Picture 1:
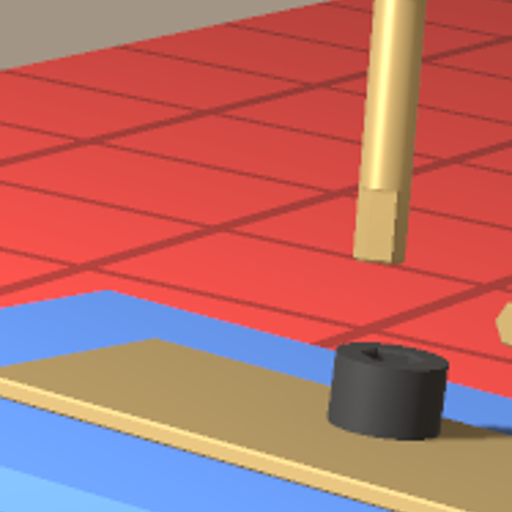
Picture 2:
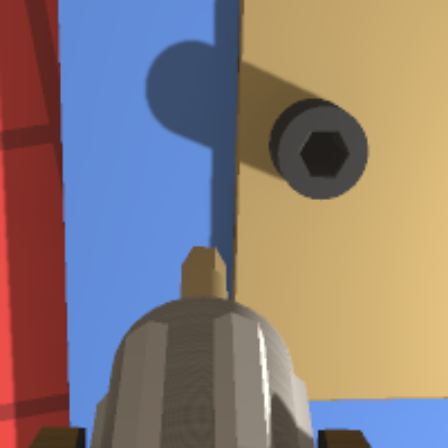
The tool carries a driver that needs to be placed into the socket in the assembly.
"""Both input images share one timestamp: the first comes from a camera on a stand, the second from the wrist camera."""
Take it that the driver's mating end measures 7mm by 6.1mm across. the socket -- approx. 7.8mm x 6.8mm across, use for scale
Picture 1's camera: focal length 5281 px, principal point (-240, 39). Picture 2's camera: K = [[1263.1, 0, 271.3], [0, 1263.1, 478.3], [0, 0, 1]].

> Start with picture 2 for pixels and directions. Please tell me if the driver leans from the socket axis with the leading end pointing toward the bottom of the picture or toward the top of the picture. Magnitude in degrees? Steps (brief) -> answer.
Leading end at (203, 264)
50 mm back along its center line: (202, 410)
If it were straight, that would be at (248, 366)
The difference has a component of 43.2 px toward the bottom of the picture
At about 7.54 px/mm, that's 43.2 / 7.54 = 5.7 mm
Its tail end leans asin(5.7 / 50) = 7° that way, so its leading end points toward the top of the picture
Answer: 7° up
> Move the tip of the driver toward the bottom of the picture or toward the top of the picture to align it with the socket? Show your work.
Leading end at (203, 264), socket at (323, 153)
Gap along the axis ≈ 7.1 mm
Pushed straight in, it lands at (199, 253)
Its miss has a component of 95.1 px toward the bottom of the picture
Scale that way ≈ 6.13 px/mm
Offset = 95.1 / 6.13 = 15.5 mm
Answer: Up
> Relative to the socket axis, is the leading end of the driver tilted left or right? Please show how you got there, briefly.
Leading end at (203, 264)
50 mm back along its center line: (202, 410)
If it were straight, that would be at (248, 366)
The difference has a component of 45.6 px left
At about 7.97 px/mm, that's 45.6 / 7.97 = 5.7 mm
Its tail end leans asin(5.7 / 50) = 7° that way, so its leading end points right
Answer: Right
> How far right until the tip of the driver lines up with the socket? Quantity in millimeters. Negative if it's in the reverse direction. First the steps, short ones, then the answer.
Leading end at (203, 264), socket at (323, 153)
Gap along the axis ≈ 7.1 mm
Pushed straight in, it lands at (199, 253)
Its miss has a component of 124.8 px left
Scale that way ≈ 6.06 px/mm
Offset = 124.8 / 6.06 = 20.6 mm
Answer: 20.6
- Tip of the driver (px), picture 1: (378, 262)
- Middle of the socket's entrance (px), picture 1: (392, 356)
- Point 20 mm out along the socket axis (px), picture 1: (411, 207)
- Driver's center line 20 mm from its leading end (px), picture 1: (390, 115)
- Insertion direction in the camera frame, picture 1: [-0.10, 0.98, 0.17]
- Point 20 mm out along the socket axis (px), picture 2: (349, 177)
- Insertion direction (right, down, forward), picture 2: [-0.16, -0.41, 0.90]
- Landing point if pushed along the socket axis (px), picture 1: (372, 313)
